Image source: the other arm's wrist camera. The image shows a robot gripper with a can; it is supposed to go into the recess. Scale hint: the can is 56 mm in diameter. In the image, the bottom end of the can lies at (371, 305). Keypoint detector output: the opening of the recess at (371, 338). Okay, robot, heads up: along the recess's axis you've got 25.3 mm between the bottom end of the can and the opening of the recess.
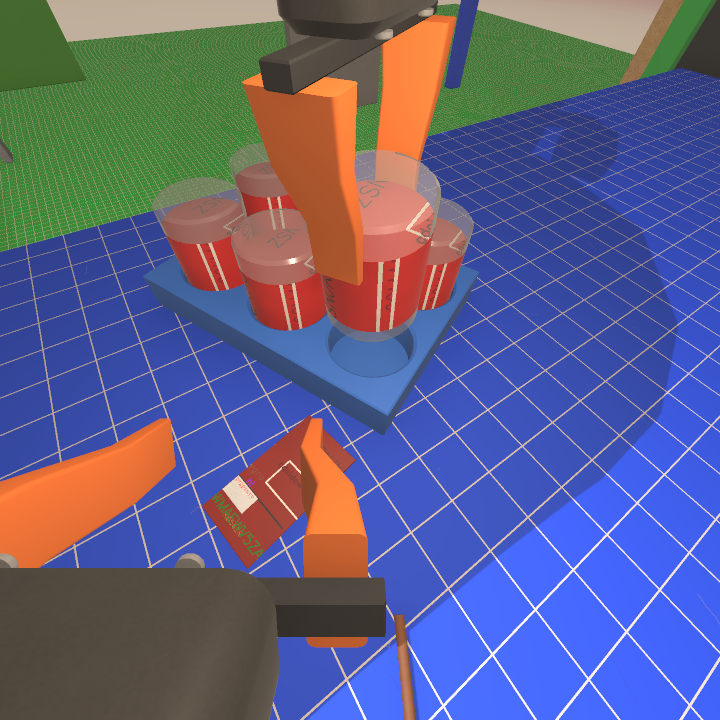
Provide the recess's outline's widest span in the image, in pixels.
86 px

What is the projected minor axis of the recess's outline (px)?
67 px

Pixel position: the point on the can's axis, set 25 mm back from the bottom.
(372, 276)

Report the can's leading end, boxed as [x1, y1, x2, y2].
[329, 274, 413, 340]

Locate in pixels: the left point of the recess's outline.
(328, 334)

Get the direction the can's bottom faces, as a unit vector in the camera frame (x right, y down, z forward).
[0.02, 0.49, 0.87]

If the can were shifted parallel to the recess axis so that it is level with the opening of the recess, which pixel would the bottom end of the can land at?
(369, 331)

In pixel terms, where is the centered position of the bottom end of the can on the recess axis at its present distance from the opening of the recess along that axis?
(373, 312)

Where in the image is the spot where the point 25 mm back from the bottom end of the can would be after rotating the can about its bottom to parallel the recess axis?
(374, 273)

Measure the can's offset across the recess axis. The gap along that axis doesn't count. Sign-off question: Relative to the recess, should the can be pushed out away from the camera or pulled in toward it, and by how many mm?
In toward the camera, 5.8 mm

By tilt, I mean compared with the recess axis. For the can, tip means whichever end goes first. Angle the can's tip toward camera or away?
toward

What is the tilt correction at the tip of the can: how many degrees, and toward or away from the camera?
5.9° toward the camera

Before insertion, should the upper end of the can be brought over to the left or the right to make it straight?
right

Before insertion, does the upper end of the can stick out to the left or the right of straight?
left

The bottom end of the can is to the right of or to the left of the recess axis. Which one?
left
